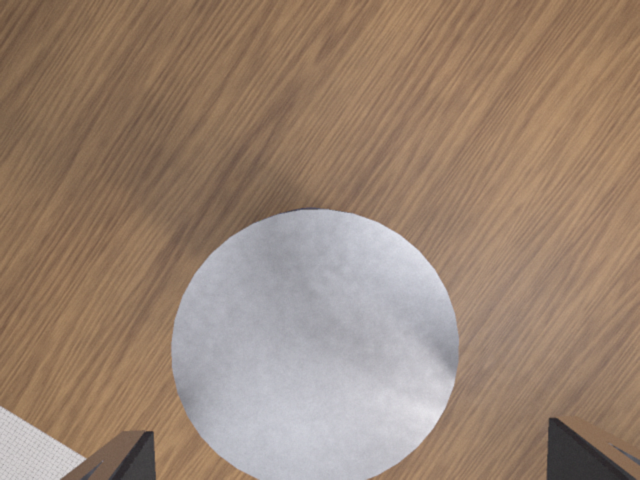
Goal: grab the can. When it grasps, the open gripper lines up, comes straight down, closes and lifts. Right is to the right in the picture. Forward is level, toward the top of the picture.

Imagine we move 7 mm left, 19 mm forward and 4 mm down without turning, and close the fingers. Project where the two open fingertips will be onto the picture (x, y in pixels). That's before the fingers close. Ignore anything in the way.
(127, 368) and (509, 357)

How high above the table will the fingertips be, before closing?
126 mm

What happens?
The fingers miss it, and close on air.

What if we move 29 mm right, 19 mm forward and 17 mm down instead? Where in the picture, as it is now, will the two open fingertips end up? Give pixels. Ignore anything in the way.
(295, 346) and (618, 337)
